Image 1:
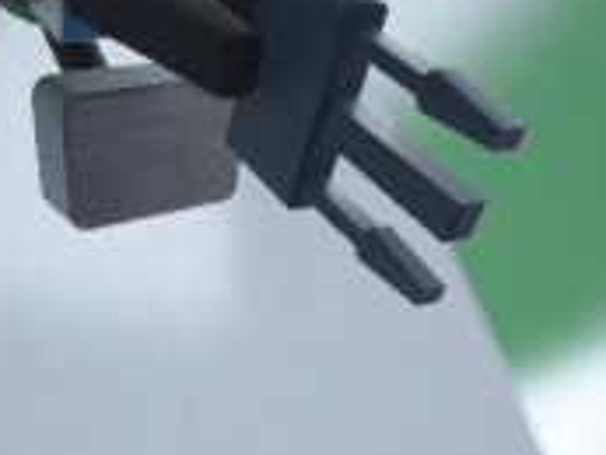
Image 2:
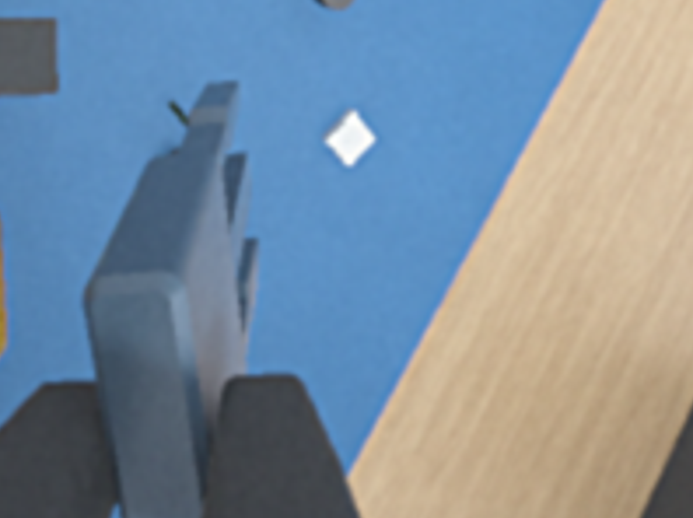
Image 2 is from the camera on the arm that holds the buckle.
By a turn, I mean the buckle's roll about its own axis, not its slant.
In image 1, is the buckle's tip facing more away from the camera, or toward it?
toward

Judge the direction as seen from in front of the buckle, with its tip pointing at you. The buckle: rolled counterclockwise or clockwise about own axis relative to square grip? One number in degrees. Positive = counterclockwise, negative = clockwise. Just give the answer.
-4
